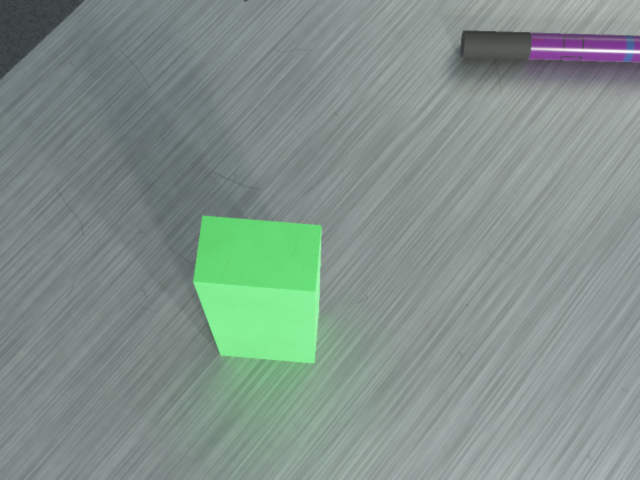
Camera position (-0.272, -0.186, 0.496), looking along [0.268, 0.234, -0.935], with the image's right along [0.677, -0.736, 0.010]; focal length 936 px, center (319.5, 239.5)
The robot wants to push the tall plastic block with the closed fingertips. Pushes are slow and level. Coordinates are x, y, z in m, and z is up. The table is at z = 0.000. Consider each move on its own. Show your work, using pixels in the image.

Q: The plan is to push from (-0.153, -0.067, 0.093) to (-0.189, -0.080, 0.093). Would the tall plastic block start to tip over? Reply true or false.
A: Center of mass: (265, 298)
Path: (296, 208) to (262, 281)
The push is 0.093 m up, and the edge of the base is 0.016 m past the center of mass.
Tipping takes table friction over about 0.2, and most tables have more.
Answer: true

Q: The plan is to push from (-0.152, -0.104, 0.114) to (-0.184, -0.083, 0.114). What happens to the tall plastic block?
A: Center of mass: (265, 298)
Path: (359, 242) to (274, 260)
The push is 0.114 m up, and the edge of the base is 0.028 m past the center of mass.
Tipping takes table friction over about 0.2, and most tables have more.
Answer: It starts to tip over.
